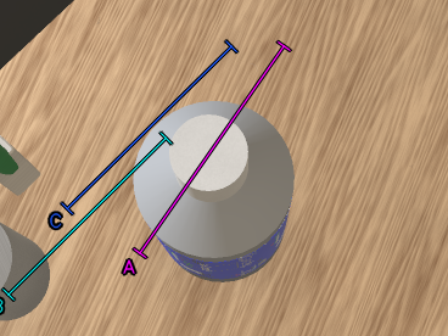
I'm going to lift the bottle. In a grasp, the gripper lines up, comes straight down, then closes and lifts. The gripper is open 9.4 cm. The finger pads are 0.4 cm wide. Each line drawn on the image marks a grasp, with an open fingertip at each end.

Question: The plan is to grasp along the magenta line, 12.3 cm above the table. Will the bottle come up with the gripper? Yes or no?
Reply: Yes
